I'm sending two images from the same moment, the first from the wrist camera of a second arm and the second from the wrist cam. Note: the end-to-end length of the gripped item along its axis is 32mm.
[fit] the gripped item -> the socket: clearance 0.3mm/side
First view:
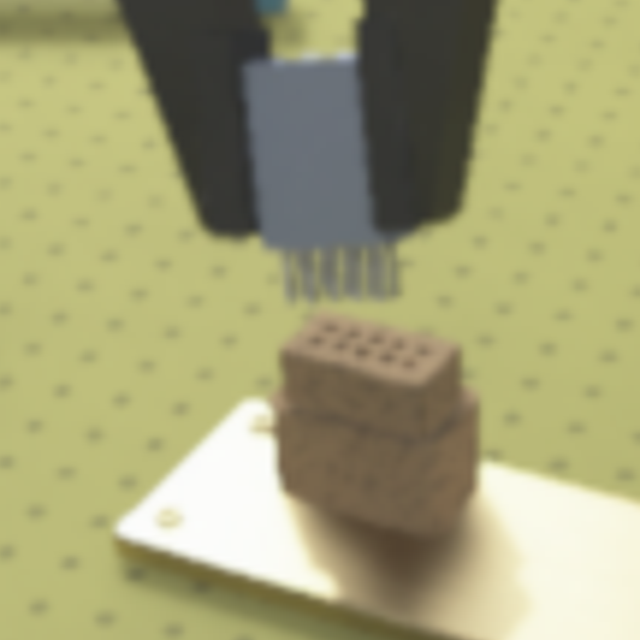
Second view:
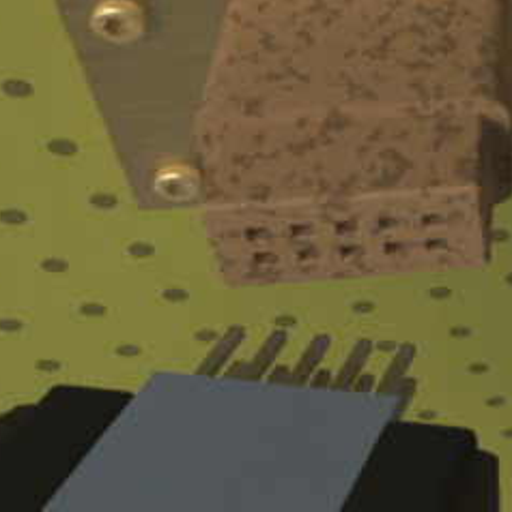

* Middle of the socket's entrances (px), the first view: (369, 345)
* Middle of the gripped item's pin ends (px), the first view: (344, 300)
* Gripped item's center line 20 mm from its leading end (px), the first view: (328, 149)
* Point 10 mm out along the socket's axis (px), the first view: (365, 281)
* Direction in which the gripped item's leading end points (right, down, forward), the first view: [0.10, 0.99, 0.05]
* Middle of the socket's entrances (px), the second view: (350, 240)
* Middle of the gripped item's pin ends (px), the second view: (324, 357)
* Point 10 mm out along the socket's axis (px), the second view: (334, 348)
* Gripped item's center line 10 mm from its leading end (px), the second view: (264, 451)
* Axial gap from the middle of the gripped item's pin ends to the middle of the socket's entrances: 0.0086 m
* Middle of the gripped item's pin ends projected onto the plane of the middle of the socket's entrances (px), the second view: (338, 265)
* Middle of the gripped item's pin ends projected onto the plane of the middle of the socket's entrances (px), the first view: (347, 355)

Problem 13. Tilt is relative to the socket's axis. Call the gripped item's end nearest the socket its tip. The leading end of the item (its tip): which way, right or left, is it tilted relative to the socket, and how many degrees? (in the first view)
Right, 2°

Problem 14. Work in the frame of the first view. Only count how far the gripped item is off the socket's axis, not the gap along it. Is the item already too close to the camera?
Yes

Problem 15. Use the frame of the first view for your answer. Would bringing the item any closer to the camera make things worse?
Yes

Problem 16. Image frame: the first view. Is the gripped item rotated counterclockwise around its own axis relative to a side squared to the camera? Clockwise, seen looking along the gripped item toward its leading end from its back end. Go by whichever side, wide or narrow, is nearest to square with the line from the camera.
No

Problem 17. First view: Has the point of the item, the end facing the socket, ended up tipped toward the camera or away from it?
Toward the camera

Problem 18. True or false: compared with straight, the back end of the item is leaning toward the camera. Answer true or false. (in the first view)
false

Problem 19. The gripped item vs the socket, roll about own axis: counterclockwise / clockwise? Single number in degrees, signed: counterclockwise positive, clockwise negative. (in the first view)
0

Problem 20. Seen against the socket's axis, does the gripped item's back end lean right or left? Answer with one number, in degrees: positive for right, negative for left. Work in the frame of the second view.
-18

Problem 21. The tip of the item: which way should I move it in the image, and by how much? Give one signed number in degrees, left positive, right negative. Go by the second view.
18°

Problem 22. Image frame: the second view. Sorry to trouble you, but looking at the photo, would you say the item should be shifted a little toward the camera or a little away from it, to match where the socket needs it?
toward

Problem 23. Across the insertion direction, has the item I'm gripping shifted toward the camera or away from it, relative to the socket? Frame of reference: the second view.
It has shifted away from the camera.
